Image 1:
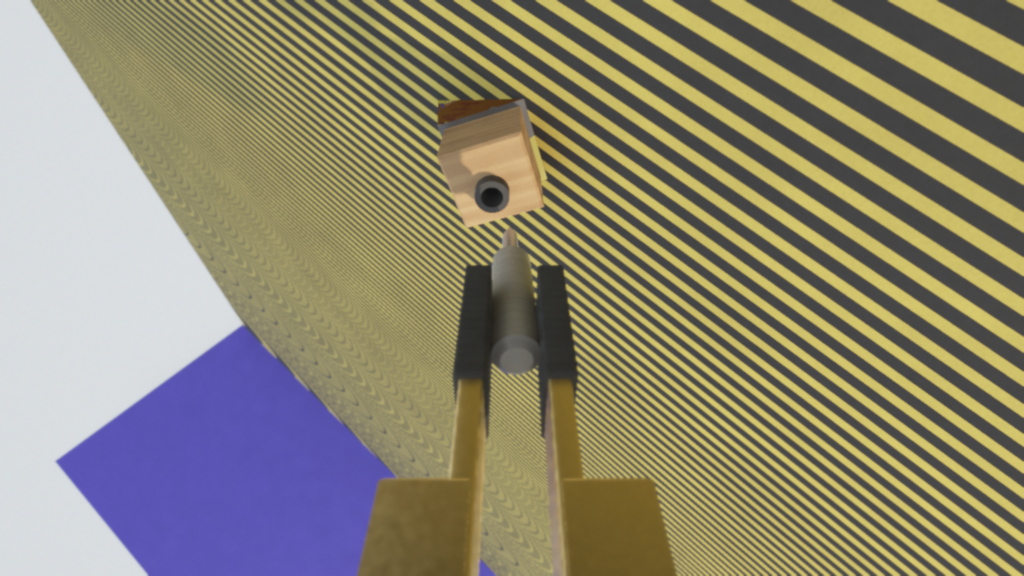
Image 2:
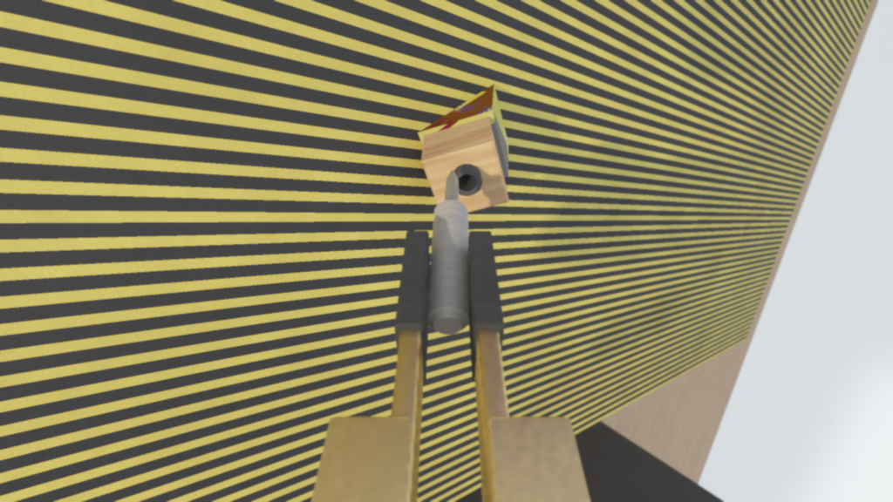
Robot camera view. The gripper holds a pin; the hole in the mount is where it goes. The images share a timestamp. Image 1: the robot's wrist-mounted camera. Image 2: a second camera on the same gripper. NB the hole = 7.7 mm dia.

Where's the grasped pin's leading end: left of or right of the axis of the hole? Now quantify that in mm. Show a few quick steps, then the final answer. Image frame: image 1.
Leading end at (509, 227), hole at (491, 197)
Gap along the axis ≈ 5.8 mm
Pushed straight in, it lands at (509, 219)
Its miss has a component of 18.3 px right
Scale that way ≈ 2.89 px/mm
Offset = 18.3 / 2.89 = 6.3 mm
=> Right, 6.3 mm
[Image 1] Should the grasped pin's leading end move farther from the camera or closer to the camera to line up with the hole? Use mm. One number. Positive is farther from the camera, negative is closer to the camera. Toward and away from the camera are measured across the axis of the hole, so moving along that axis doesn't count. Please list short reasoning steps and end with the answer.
Image 1: leading end at (509, 227), hole at (491, 197)
Image 2: leading end at (452, 170), hole at (467, 183)
Let g be the gap along the axis, d the offset away from image 1's camera, and s the offset to the right in image 1
s ≈ 6.3 mm
In image 1 it looks 9.7 mm out along the axis: 0.46 g + 0.89 d - 0.03 s = 9.7
In image 2 it looks -5.1 mm out along the axis: 0.48 g - 0.87 d - 0.12 s = -5.1
Solving: g = 5.7 mm, d = 8.2 mm
=> -8.2
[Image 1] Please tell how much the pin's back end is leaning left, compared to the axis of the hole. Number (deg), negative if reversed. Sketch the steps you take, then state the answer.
Leading end at (509, 227)
50 mm back along its center line: (513, 307)
If it were straight, that would be at (508, 324)
The difference has a component of 4.1 px right
At about 3.81 px/mm, that's 4.1 / 3.81 = 1.1 mm
Its back end leans asin(1.1 / 50) = 1° that way, so its leading end points left
=> -1
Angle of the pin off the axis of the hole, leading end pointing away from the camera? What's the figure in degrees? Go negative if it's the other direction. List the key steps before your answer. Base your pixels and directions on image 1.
If it were straight, the pin would be seen about 31° from end-on
It's seen about 24° from end-on
Its back end leans 31 - 24 = 7° closer to the camera, so its leading end points farther from the camera
=> 7
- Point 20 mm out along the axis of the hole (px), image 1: (489, 227)
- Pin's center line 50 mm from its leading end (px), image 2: (449, 265)
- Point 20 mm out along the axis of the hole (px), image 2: (469, 209)
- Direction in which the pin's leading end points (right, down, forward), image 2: [0.03, -0.69, 0.72]
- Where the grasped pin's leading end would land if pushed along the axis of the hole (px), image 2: (452, 163)
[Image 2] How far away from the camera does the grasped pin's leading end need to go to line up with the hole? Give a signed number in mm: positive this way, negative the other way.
8.9
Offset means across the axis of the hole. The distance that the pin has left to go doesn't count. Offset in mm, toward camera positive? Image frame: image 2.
8.9 mm
